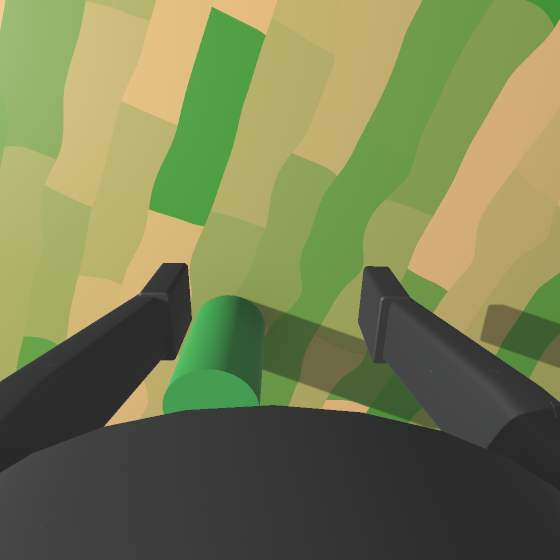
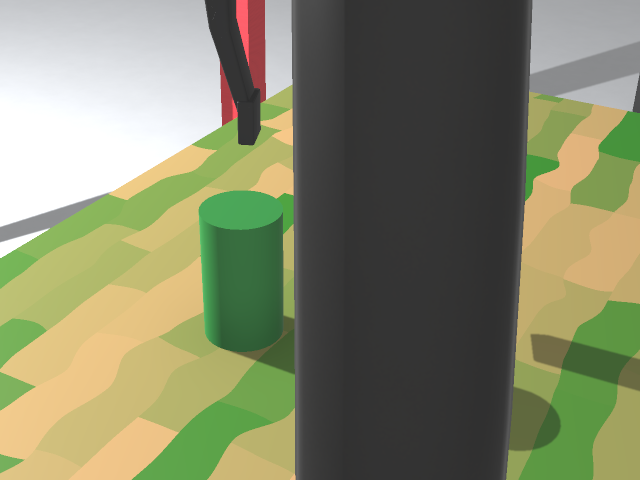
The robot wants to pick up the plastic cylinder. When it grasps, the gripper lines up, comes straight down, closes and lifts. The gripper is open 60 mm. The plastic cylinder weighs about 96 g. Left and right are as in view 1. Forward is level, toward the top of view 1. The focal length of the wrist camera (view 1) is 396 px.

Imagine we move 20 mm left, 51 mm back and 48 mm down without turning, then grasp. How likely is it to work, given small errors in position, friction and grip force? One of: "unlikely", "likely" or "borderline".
borderline

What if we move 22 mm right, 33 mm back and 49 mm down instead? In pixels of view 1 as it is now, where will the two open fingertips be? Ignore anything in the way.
(260, 311) and (380, 313)

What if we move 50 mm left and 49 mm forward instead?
(12, 147) and (210, 151)
